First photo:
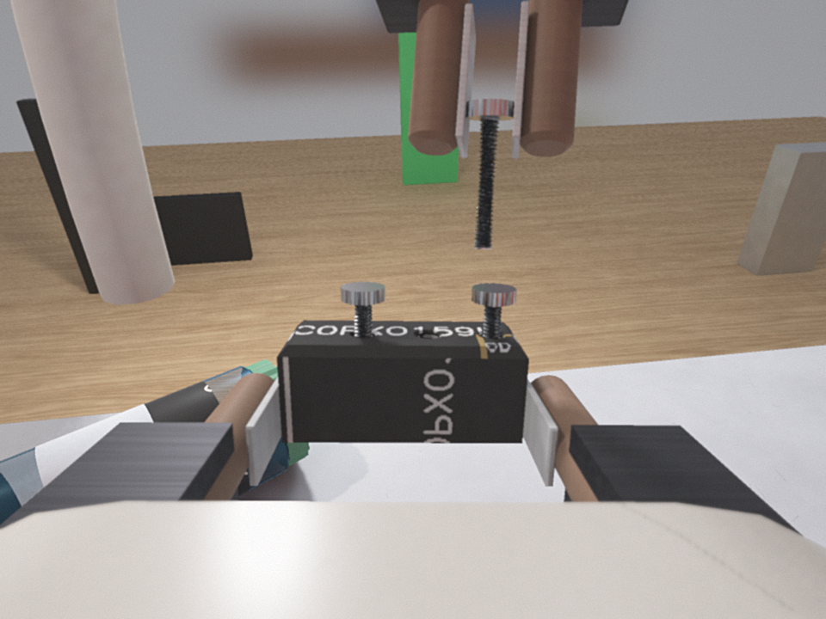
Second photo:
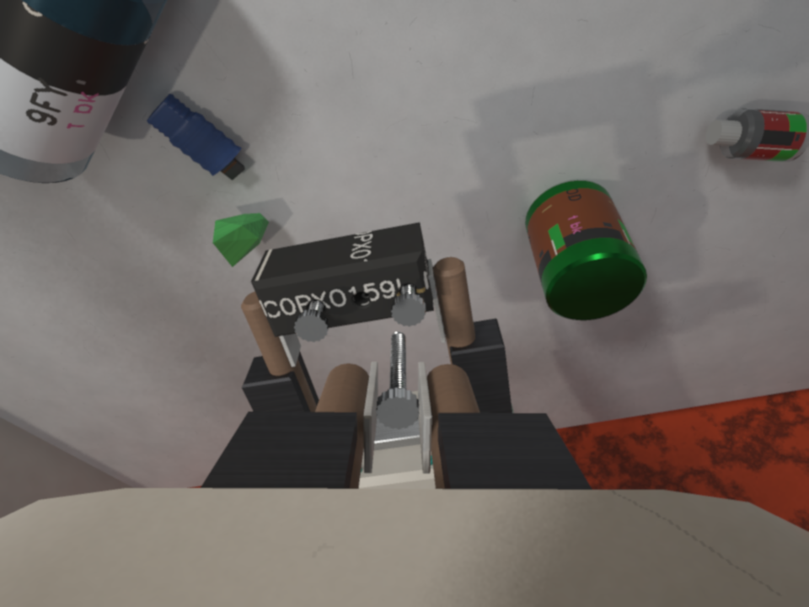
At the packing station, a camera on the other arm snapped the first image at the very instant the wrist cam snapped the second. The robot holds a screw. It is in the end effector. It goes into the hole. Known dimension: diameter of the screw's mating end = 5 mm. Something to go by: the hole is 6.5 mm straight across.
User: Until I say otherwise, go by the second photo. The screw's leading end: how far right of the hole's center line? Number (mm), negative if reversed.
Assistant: 14
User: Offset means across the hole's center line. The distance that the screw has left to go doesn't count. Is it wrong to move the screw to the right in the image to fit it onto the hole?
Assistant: Yes
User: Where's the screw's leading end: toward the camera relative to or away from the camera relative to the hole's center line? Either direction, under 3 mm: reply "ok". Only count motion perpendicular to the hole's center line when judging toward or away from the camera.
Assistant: ok
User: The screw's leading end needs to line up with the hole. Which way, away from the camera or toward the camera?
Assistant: Away
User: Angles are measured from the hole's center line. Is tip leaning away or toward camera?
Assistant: away
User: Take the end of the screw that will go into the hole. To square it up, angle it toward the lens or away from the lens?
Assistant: Toward the lens
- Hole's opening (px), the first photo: (427, 334)
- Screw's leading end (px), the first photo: (482, 248)
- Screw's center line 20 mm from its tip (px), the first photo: (487, 168)
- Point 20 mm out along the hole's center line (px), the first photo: (429, 262)
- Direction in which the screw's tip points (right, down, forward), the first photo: [-0.02, 0.97, 0.24]
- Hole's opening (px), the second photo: (361, 299)
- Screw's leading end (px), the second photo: (398, 337)
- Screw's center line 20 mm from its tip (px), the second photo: (398, 376)
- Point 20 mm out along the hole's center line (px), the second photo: (357, 332)
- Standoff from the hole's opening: 24 mm
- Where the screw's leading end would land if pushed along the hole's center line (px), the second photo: (398, 297)
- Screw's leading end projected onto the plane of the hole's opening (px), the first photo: (478, 336)
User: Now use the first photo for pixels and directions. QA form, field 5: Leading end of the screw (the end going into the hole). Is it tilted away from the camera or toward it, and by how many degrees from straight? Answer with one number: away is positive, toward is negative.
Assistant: -2.3°
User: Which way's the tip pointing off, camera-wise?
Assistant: Toward the camera.
